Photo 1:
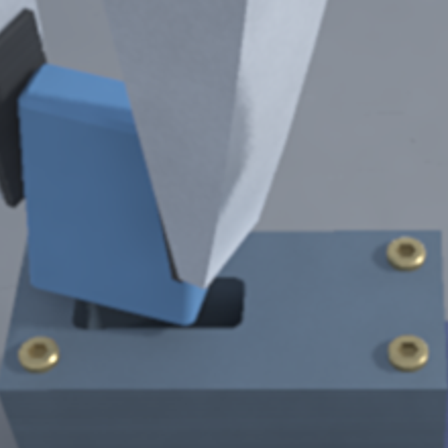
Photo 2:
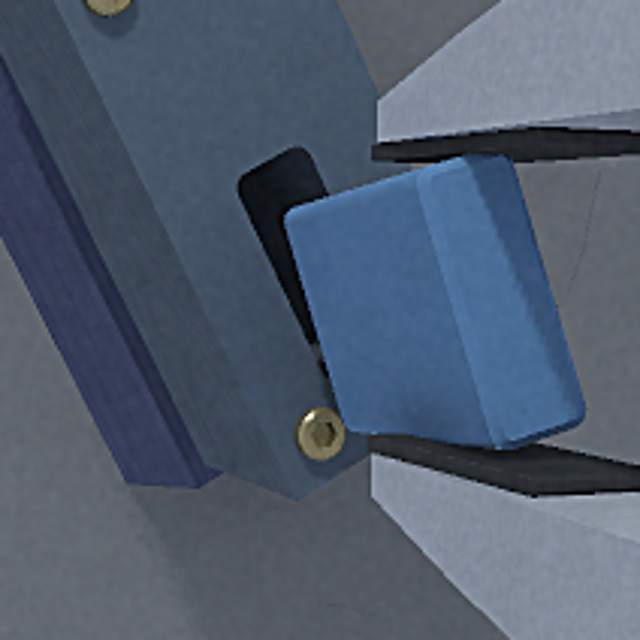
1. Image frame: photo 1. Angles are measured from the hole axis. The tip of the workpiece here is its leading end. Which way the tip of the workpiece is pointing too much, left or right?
It points too much to the left.
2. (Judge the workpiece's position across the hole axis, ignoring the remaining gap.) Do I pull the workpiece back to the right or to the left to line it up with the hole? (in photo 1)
right
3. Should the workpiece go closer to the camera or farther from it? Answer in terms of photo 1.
Closer
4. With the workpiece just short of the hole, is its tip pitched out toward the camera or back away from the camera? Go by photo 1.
Out toward the camera
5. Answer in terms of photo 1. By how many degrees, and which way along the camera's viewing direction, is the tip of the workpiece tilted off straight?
2° toward the camera
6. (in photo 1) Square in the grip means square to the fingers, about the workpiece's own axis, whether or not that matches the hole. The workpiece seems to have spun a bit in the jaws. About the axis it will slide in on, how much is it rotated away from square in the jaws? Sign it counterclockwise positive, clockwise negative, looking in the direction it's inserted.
17°
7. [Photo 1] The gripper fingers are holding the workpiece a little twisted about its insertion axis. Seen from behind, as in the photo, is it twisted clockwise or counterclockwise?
Counterclockwise
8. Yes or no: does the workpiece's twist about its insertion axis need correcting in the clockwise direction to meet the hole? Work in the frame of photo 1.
No
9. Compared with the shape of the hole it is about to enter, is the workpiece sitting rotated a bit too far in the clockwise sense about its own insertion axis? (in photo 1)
Yes
